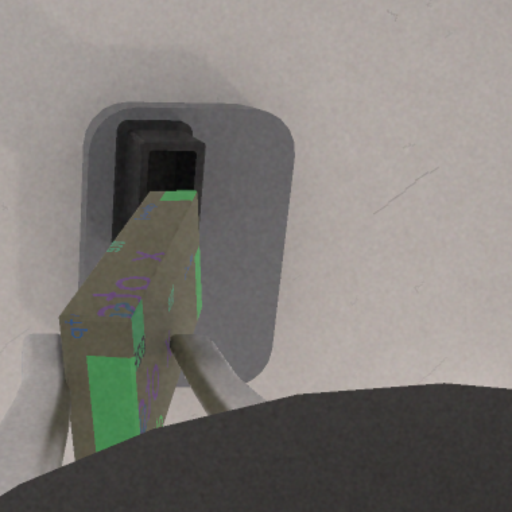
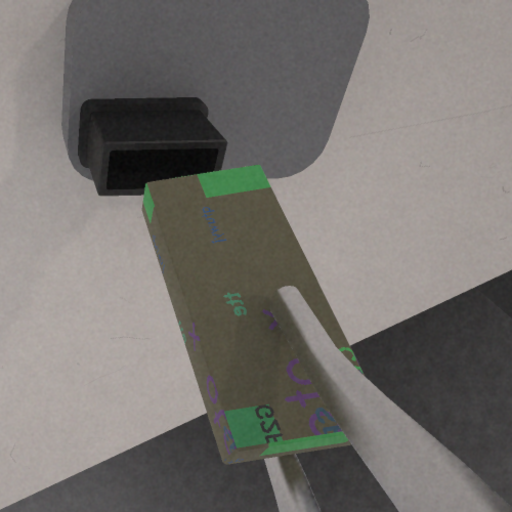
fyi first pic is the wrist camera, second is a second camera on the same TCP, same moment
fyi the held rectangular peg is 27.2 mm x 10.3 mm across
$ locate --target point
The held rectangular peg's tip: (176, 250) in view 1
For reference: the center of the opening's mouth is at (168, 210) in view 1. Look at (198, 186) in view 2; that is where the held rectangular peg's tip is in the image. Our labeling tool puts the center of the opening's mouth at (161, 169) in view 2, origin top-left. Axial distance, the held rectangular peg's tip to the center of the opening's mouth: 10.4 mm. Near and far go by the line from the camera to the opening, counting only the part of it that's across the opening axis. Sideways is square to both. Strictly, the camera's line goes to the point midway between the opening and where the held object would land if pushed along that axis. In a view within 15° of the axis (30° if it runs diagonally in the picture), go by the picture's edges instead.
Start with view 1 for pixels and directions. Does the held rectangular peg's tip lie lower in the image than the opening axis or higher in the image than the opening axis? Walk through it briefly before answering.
Tip at (176, 250), opening at (168, 210)
Gap along the axis ≈ 10.4 mm
Pushed straight in, it lands at (167, 237)
Its miss has a component of 27.3 px toward the bottom of the picture
Scale that way ≈ 4.18 px/mm
Offset = 27.3 / 4.18 = 6.5 mm
Answer: Lower

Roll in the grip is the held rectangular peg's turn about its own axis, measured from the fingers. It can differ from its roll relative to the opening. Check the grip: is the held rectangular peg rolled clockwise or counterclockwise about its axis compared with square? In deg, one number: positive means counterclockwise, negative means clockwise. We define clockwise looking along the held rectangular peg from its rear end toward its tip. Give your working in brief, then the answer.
Across its tip, its midline runs from (155, 250) to (197, 250)
Square in the fingers, that would run from (155, 247) to (197, 253)
So it's rolled about 8° counterclockwise
Answer: 8

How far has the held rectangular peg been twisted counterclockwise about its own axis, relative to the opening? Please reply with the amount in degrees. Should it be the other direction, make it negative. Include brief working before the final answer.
Across its tip, its midline runs from (155, 250) to (197, 250)
Matched to the opening, that would run from (155, 247) to (197, 252)
So it's rolled about 7° counterclockwise
Answer: 7

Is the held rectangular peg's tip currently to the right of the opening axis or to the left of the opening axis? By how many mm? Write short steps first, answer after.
Tip at (176, 250), opening at (168, 210)
Gap along the axis ≈ 10.4 mm
Pushed straight in, it lands at (167, 237)
Its miss has a component of 0.3 px left
Scale that way ≈ 4.29 px/mm
Offset = 0.3 / 4.29 = 0.1 mm
Answer: 0.1 mm left

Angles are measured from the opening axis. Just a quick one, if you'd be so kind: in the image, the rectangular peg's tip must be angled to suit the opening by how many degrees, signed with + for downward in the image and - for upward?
+5°

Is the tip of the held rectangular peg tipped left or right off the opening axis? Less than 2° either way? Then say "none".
Right

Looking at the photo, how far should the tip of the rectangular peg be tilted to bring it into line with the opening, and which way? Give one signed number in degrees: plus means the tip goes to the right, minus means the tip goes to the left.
-21°
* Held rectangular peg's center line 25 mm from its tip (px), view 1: (154, 295)
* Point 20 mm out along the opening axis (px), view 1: (187, 232)
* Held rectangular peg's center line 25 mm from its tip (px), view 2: (232, 271)
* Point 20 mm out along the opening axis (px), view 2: (182, 206)
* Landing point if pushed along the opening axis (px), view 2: (186, 168)
